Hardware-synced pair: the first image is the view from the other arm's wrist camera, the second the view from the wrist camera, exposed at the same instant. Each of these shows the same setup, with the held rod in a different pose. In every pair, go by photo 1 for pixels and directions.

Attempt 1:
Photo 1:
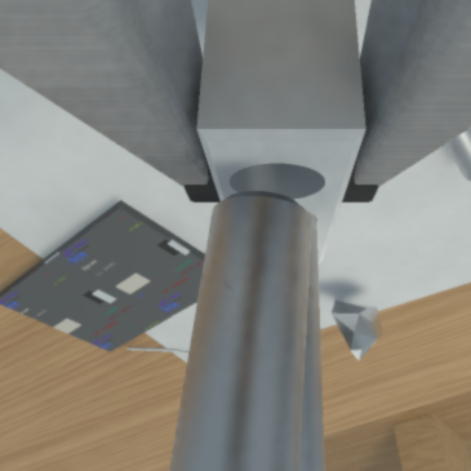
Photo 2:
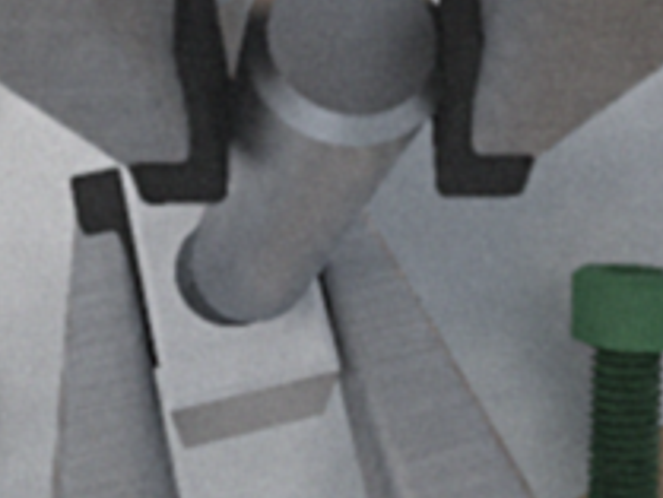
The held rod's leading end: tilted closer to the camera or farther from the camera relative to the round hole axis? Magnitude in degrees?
4 degrees farther
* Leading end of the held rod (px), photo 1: (263, 208)

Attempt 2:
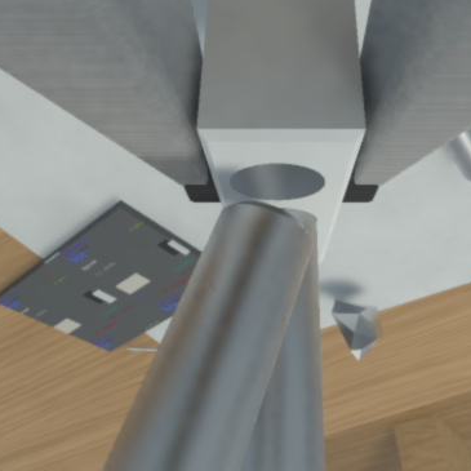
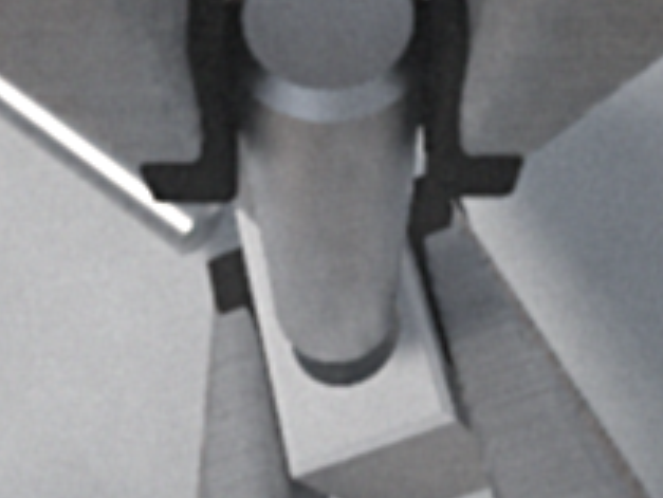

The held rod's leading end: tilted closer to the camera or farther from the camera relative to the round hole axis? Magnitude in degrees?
8 degrees farther
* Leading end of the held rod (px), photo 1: (269, 222)

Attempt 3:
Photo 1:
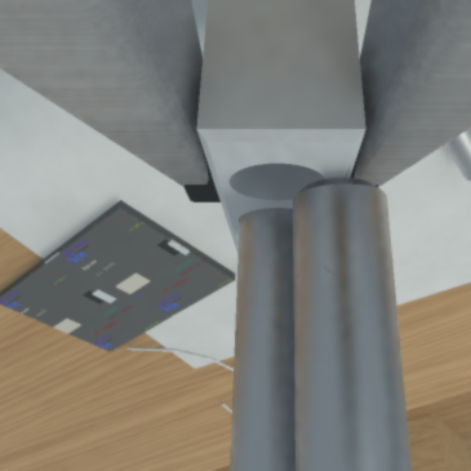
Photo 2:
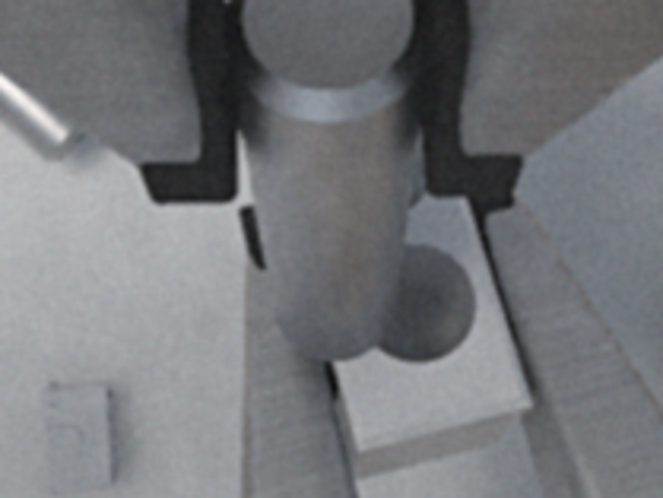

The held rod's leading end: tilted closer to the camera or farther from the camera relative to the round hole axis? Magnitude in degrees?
3 degrees closer
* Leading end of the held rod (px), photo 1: (338, 190)

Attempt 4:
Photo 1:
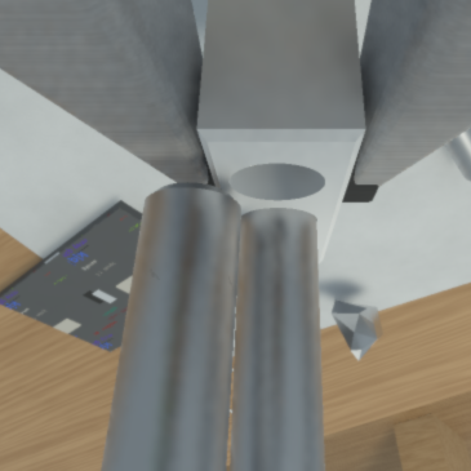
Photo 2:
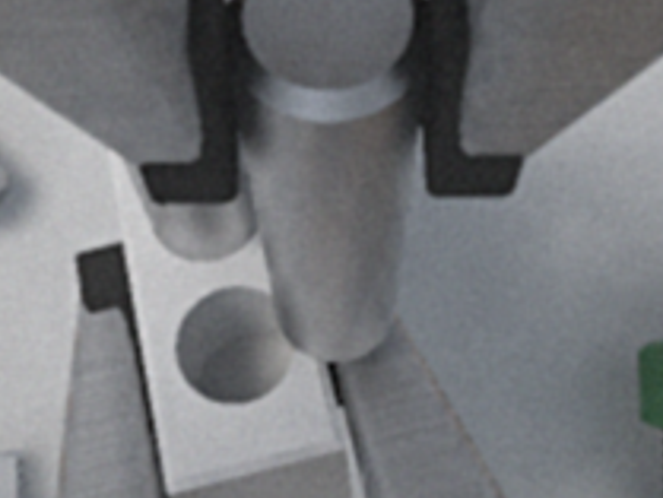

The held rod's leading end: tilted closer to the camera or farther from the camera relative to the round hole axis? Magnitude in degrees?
3 degrees farther
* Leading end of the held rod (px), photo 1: (194, 198)

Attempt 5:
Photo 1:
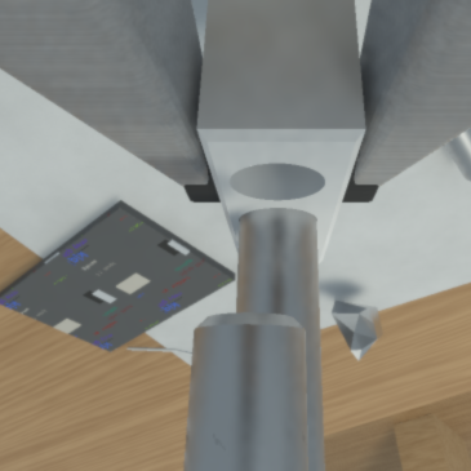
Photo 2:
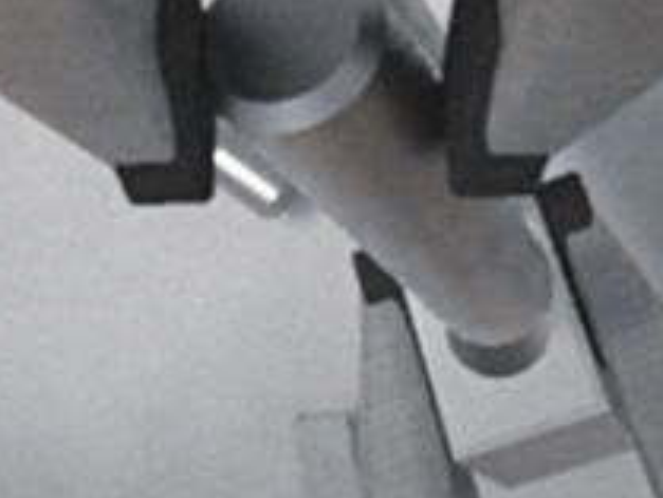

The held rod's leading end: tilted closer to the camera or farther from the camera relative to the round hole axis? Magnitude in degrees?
0 degrees
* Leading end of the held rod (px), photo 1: (250, 318)
